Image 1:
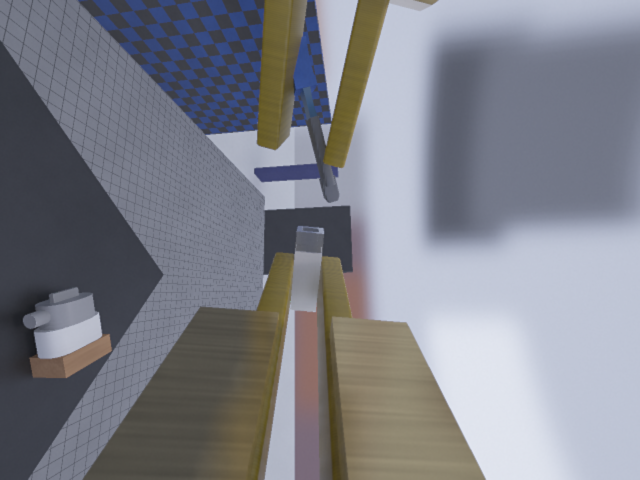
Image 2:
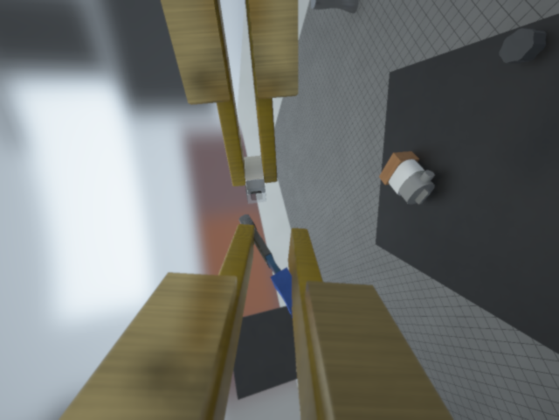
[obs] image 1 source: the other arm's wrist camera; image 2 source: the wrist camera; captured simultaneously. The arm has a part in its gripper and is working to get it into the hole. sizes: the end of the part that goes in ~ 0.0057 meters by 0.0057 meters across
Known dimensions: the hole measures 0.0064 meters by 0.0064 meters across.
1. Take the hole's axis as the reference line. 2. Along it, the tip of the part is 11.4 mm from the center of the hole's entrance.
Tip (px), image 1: (332, 201)
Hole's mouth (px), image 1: (310, 229)
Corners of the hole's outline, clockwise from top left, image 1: (302, 227), (318, 228), (318, 232), (302, 230)
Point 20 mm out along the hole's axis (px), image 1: (315, 177)
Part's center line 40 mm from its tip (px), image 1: (305, 93)
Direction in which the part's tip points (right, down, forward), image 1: [0.26, 0.92, 0.28]
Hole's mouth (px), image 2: (256, 195)
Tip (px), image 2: (243, 217)
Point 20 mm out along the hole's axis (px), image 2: (258, 222)
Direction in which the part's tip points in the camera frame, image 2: [-0.47, -0.58, 0.67]
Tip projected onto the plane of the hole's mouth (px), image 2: (243, 203)
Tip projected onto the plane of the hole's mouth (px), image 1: (329, 229)
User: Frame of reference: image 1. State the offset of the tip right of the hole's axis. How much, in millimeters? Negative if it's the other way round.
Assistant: 7.6
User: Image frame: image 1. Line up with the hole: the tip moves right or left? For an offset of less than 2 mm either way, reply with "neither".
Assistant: Left
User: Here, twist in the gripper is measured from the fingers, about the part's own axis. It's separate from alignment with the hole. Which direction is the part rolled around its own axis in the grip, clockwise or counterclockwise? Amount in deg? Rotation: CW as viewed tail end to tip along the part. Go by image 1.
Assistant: Hard to tell from this view: somewhere between 1.0 degrees clockwise and 29.0 degrees counterclockwise. I'd look again from closer, or from another side.
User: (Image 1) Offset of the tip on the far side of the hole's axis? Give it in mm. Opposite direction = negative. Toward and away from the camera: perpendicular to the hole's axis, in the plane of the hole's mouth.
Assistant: 5.0
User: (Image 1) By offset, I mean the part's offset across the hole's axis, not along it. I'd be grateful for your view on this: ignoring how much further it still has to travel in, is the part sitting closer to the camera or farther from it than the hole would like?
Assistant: farther
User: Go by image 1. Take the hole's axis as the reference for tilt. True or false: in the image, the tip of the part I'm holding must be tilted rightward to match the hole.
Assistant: False
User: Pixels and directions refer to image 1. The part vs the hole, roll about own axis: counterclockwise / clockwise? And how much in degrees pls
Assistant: Unclear from this view: probably between 13.0 degrees clockwise and 17.0 degrees counterclockwise. I'd look again from closer, or from another side.
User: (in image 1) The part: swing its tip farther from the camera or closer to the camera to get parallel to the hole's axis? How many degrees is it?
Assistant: Closer, 3.2 degrees
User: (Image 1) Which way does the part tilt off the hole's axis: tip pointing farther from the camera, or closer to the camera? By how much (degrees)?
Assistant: Farther, 3.2 degrees
